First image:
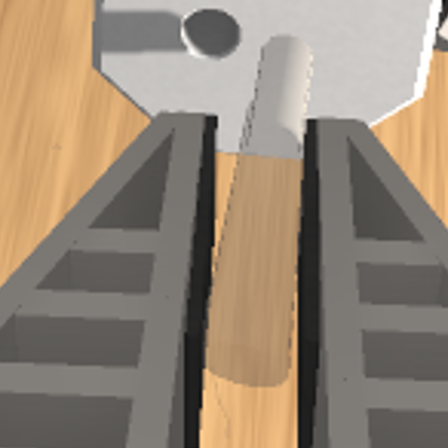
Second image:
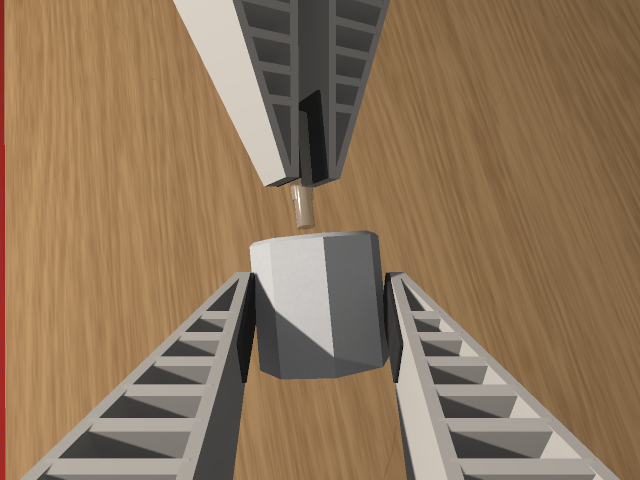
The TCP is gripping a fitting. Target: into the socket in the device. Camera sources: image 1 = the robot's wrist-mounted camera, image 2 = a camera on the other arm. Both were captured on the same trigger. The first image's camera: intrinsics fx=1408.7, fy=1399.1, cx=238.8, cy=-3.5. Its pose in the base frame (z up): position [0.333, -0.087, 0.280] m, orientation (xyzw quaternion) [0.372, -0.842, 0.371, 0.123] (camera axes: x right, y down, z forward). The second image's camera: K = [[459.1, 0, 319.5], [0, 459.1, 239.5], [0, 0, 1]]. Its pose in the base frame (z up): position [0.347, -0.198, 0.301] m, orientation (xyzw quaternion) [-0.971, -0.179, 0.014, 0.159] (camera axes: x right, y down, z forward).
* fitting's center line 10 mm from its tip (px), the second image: x=301, y=185
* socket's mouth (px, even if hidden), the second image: x=329, y=236

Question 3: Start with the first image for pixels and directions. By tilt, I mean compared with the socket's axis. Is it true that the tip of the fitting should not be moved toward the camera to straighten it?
Yes
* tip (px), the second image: x=306, y=227

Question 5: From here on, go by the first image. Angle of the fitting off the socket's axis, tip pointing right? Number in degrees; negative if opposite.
5

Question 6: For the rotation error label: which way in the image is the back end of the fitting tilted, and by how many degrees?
Left, 5°
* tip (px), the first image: x=287, y=52
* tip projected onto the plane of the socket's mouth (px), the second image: x=307, y=237
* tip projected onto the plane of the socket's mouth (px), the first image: x=287, y=34
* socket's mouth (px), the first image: x=209, y=34
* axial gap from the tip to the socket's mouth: 2.4 mm
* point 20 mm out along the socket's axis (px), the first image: x=193, y=204
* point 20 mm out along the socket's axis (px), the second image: x=321, y=152
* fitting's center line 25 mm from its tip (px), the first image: x=248, y=324

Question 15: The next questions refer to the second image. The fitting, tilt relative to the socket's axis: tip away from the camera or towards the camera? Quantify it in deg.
towards, 11 degrees

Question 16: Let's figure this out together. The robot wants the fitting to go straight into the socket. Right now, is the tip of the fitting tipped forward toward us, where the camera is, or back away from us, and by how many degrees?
Forward toward us, 11 degrees.
